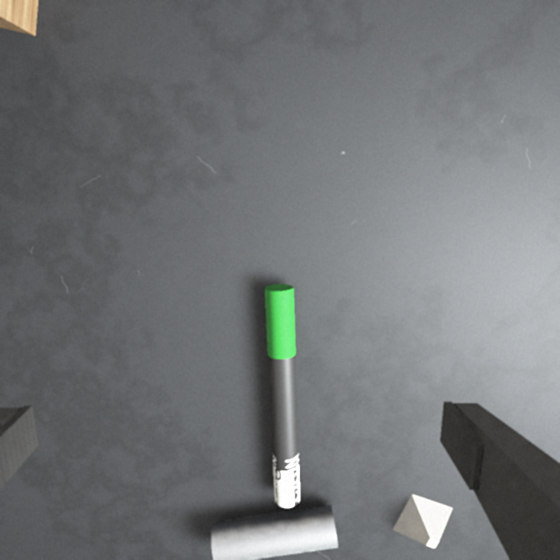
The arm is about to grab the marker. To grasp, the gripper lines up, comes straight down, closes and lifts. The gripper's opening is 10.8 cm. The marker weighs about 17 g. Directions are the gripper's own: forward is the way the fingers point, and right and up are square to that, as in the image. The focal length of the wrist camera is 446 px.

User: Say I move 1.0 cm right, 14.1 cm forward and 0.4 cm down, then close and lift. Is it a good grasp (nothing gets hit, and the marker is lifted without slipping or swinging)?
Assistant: Yes.

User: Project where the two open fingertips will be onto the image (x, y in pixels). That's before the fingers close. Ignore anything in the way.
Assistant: (181, 294) and (368, 293)
